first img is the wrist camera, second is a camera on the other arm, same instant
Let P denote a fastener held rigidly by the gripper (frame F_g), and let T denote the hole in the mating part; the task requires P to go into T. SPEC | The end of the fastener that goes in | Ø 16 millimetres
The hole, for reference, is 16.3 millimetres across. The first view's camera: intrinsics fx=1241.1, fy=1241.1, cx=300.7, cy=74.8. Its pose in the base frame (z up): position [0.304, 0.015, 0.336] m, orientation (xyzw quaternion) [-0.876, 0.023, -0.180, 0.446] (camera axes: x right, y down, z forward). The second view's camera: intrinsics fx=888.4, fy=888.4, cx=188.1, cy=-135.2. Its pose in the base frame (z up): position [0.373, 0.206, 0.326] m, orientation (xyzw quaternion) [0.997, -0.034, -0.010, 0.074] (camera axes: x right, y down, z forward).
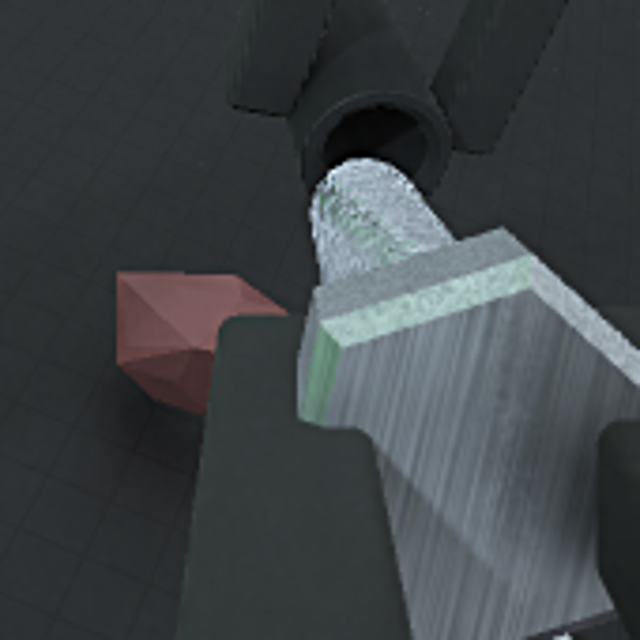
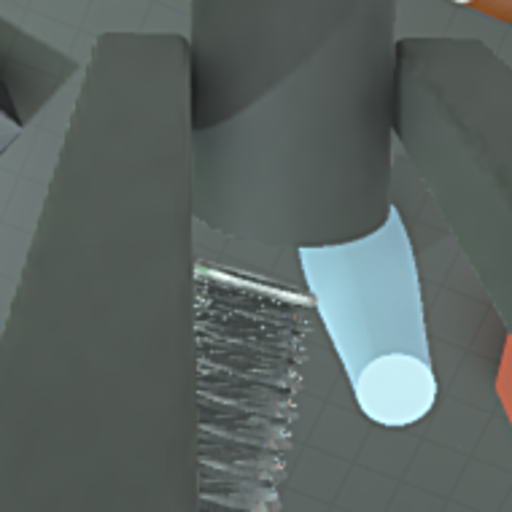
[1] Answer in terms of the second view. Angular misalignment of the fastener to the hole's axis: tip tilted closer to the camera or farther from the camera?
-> farther
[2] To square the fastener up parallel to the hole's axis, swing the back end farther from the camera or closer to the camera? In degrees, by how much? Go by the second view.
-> 24.2 deg farther
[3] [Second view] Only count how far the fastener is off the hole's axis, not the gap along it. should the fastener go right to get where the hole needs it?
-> yes
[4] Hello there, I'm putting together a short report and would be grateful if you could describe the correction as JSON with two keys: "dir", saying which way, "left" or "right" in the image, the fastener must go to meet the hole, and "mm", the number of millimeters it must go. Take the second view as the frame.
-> {"dir": "right", "mm": 3.4}
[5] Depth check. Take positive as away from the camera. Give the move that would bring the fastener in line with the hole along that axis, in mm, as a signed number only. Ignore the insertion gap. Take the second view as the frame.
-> -3.0
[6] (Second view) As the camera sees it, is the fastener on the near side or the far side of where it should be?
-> the far side
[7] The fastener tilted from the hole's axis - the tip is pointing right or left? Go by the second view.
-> right
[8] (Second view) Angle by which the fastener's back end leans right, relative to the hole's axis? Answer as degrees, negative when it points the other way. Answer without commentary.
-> -11.0
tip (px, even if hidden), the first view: (364, 211)
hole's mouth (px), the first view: (377, 158)
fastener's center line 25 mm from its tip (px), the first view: (380, 245)
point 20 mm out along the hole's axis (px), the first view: (406, 236)
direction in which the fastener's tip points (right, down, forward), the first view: [-0.03, -0.06, 1.00]
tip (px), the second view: (255, 276)
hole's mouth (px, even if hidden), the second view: (286, 204)
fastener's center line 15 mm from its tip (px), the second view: (226, 415)
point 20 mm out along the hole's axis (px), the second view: (282, 373)
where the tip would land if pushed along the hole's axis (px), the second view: (257, 192)
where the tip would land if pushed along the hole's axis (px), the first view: (351, 173)
